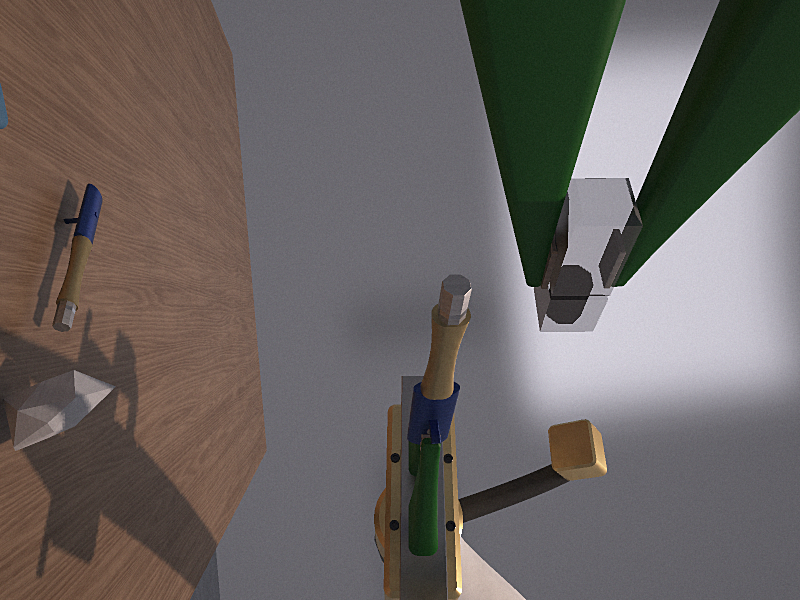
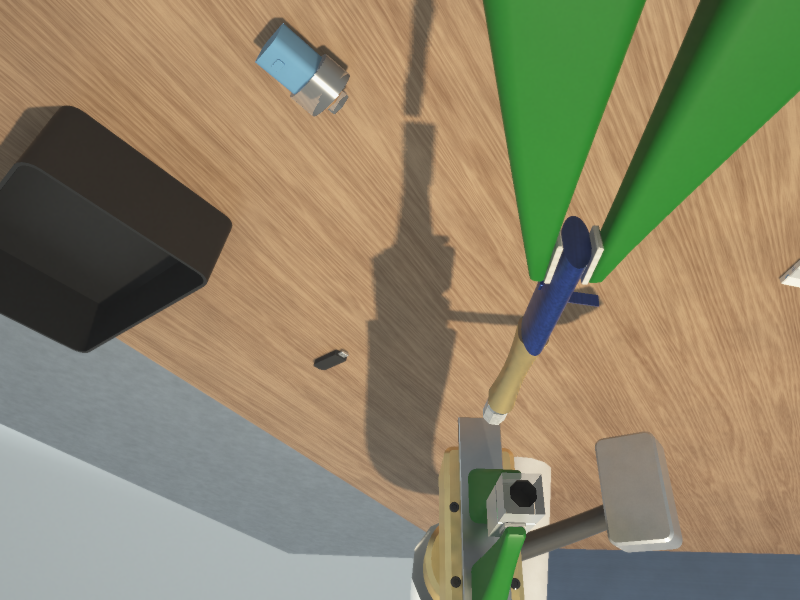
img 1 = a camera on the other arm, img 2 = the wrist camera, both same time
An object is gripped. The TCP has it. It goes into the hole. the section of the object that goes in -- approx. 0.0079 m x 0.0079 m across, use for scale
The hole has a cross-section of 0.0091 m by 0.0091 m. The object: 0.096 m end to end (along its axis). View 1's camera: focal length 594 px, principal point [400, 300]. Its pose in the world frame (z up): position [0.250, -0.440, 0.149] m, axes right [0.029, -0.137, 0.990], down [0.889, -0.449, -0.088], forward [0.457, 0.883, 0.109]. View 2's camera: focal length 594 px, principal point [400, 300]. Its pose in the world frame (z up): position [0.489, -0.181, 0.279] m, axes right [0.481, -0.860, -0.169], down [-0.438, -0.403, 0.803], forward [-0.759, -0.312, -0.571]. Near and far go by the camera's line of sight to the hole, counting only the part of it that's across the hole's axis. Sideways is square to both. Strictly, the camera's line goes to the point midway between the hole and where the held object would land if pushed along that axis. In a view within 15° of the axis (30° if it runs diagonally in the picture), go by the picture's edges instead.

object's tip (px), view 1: [456, 284]
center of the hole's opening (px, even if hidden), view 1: [562, 309]
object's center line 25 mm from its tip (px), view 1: [446, 336]
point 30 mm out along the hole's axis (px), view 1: [542, 363]
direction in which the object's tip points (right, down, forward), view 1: [0.05, -0.62, -0.78]
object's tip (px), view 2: [493, 415]
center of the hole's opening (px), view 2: [523, 493]
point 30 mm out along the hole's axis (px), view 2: [541, 468]
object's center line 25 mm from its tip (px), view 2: [508, 383]
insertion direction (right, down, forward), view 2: [-0.01, 0.53, 0.85]
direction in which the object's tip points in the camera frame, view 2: [-0.08, 0.58, 0.81]
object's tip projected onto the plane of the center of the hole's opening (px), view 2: [493, 415]
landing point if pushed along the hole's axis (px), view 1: [457, 283]

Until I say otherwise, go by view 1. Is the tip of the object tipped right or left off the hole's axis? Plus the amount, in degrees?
2.8 degrees right

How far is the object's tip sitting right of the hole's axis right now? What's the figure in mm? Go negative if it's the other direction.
-29

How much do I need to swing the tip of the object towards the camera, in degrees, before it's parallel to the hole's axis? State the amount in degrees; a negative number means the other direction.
4.7

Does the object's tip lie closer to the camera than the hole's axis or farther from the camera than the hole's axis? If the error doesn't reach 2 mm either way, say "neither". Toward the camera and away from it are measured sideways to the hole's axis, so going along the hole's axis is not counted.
neither

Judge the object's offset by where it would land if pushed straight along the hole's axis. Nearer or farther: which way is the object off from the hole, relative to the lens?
Farther

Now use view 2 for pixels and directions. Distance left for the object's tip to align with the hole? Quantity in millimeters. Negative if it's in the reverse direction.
-22
